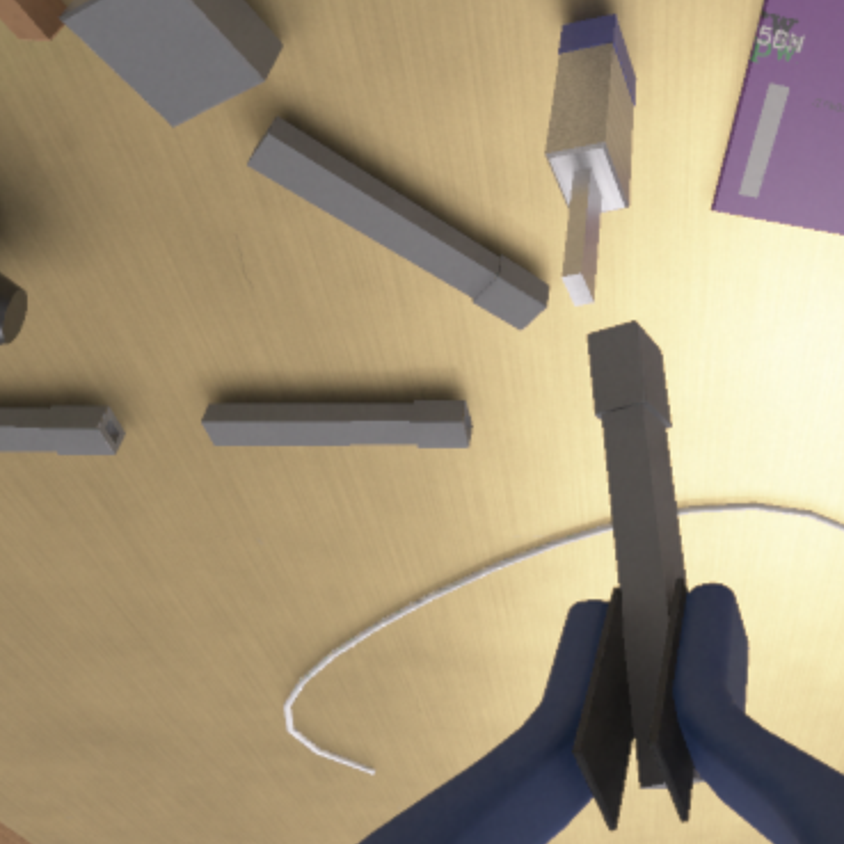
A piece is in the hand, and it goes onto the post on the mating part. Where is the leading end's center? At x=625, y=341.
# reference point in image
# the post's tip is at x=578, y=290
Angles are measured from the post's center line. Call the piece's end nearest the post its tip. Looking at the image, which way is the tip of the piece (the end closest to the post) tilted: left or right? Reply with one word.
left
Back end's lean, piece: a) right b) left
a
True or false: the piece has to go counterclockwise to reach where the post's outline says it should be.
False.
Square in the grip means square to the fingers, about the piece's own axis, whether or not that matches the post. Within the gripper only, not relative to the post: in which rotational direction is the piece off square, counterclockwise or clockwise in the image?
Counterclockwise
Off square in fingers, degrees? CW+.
-5°
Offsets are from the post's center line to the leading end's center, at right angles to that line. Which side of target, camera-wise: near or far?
Far.
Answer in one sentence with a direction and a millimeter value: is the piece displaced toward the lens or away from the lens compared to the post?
It is displaced 6.1 mm away from the lens.
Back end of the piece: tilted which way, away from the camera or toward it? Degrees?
Away from the camera, 17°
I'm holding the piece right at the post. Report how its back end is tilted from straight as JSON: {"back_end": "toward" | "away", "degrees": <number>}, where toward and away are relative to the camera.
{"back_end": "away", "degrees": 17}
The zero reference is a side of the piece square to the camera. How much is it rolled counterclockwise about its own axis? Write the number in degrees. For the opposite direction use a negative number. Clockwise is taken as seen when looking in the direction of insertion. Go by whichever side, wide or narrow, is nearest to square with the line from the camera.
20
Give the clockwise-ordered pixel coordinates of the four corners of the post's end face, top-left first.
x=561, y=277, x=581, y=273, x=594, y=302, x=575, y=306
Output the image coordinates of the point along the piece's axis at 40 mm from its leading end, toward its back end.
x=655, y=599
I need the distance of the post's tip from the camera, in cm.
14.6 cm
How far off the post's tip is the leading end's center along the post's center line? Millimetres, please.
3.5 mm
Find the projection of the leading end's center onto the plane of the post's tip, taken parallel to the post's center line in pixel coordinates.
x=625, y=326
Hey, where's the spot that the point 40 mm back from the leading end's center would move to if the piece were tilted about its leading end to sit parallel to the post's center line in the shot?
x=615, y=563
